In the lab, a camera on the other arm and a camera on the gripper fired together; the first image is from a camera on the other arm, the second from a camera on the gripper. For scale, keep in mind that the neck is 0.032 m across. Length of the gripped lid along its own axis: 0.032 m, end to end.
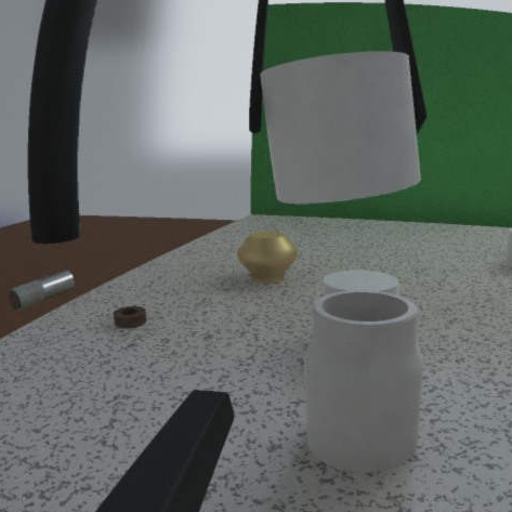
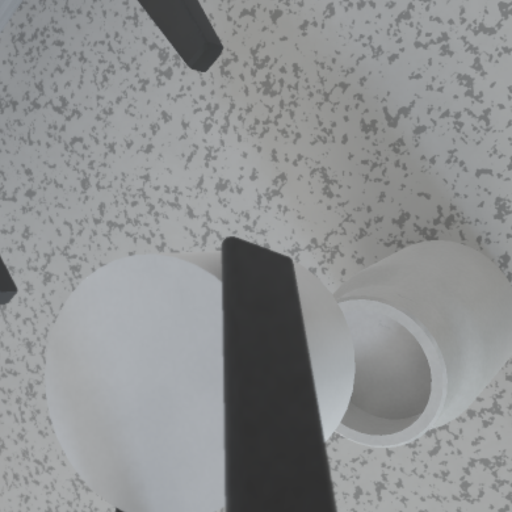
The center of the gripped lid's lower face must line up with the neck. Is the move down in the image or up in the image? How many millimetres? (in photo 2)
13 mm down
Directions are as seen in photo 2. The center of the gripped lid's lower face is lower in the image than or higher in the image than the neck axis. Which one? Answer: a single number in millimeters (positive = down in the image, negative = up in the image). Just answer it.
-13
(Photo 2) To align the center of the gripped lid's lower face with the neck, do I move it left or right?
right
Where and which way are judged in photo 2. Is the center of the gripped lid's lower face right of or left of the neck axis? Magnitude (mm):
7 mm left
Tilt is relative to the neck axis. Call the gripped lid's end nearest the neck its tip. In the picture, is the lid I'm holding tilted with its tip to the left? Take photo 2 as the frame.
Yes
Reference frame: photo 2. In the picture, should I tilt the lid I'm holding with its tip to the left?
No
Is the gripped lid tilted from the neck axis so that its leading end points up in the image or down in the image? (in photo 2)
down
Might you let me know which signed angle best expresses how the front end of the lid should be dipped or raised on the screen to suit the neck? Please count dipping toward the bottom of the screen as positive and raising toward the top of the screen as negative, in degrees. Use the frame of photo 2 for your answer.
-10°
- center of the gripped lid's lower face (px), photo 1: (348, 187)
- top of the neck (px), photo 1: (365, 305)
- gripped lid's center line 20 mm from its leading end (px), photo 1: (339, 110)
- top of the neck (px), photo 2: (367, 373)
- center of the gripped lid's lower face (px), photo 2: (250, 358)
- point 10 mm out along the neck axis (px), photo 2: (348, 388)
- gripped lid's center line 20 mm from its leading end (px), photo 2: (192, 375)
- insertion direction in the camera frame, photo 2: [0.54, -0.19, 0.82]
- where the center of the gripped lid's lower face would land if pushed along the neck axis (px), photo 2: (336, 307)
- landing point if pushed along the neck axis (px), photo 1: (345, 321)
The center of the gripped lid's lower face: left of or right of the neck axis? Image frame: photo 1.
left
